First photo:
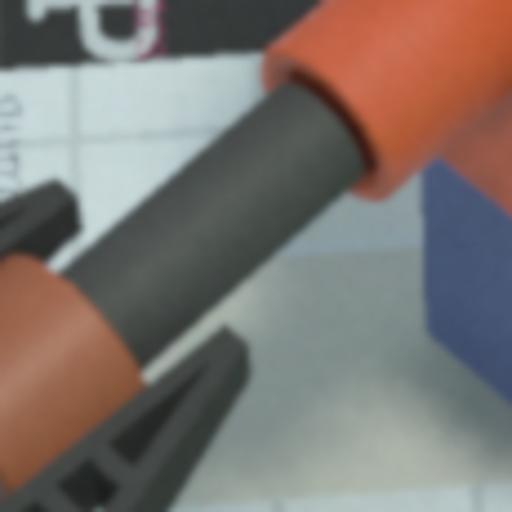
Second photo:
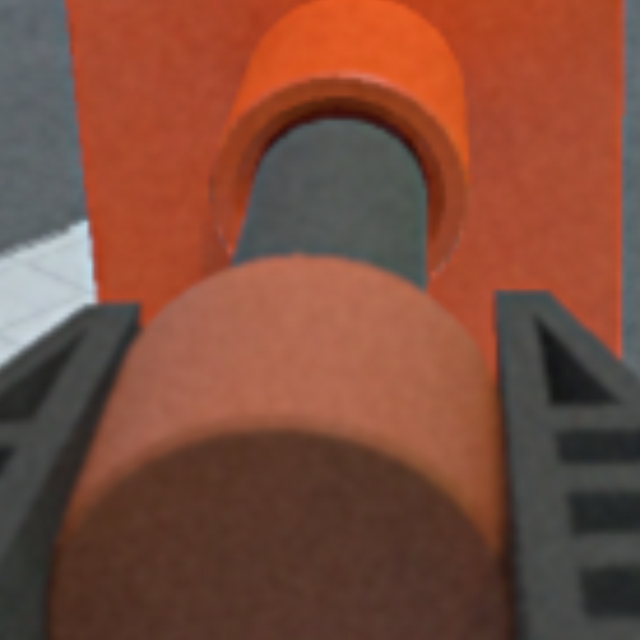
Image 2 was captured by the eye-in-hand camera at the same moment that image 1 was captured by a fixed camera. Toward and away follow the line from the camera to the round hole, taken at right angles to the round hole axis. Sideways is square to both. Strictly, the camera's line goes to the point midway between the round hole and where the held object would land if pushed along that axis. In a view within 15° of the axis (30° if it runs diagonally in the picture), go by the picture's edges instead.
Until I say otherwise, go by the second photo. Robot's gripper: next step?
It's lined up and straight, so slide it straight in.
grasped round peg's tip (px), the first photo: (318, 133)
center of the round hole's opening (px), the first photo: (324, 127)
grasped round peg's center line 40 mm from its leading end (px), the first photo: (68, 349)
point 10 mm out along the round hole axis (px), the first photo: (263, 179)
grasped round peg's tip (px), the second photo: (339, 200)
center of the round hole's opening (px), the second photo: (339, 196)
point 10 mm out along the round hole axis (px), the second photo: (332, 242)
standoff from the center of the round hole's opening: 1.1 mm
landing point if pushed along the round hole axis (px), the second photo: (340, 196)
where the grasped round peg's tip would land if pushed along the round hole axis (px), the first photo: (324, 128)
